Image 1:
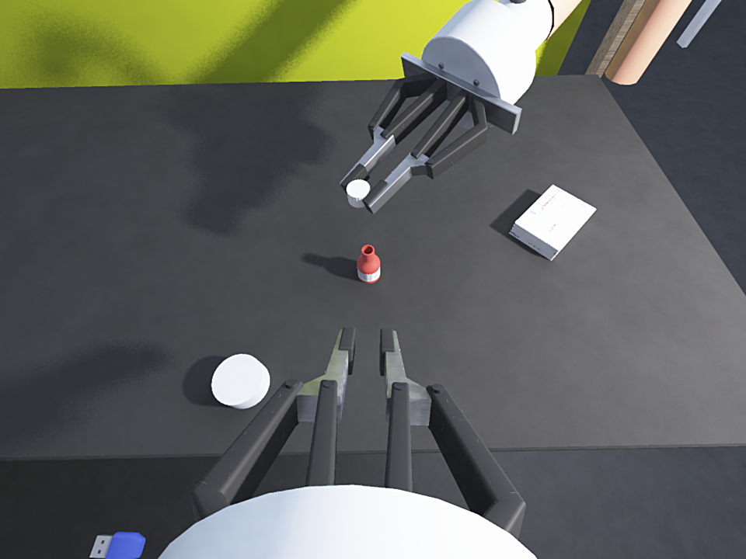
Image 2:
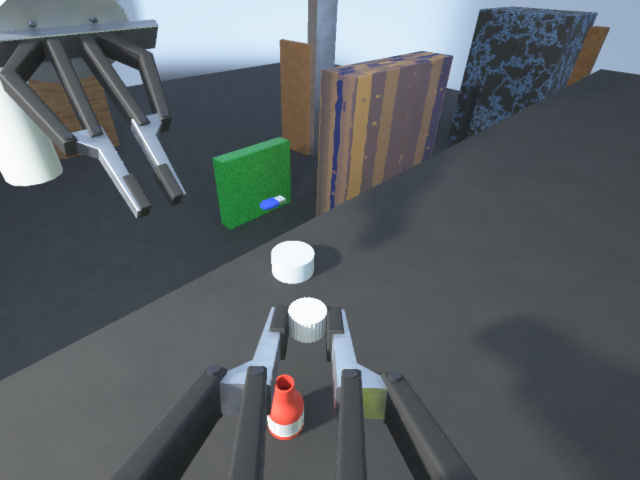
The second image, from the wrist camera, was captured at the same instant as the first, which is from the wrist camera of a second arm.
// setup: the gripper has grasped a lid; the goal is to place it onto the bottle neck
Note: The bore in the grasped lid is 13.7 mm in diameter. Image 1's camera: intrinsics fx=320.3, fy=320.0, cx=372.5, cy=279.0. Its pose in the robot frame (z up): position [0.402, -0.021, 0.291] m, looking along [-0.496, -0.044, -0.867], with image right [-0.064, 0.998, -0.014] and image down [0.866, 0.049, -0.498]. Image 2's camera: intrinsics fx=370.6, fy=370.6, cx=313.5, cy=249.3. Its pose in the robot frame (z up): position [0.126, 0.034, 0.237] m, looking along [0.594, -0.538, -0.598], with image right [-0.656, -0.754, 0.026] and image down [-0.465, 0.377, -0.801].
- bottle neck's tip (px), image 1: (367, 249)
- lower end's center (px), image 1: (359, 199)
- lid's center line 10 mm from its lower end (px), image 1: (358, 190)
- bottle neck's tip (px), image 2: (284, 383)
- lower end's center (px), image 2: (307, 328)
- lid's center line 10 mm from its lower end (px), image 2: (307, 313)
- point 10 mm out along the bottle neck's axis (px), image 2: (284, 372)
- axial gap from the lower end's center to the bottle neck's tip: 53.7 mm
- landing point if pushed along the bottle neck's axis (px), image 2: (306, 391)
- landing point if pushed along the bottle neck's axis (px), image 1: (362, 239)

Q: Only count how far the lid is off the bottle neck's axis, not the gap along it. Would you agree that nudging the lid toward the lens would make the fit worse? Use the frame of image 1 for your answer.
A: No

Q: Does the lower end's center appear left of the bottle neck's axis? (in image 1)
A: yes

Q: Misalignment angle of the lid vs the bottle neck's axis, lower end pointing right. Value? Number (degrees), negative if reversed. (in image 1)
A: 1

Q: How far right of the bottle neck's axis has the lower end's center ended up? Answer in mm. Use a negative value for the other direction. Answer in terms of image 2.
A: 12.5

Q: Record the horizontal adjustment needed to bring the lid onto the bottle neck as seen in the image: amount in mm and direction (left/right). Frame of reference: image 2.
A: 12.5 mm left
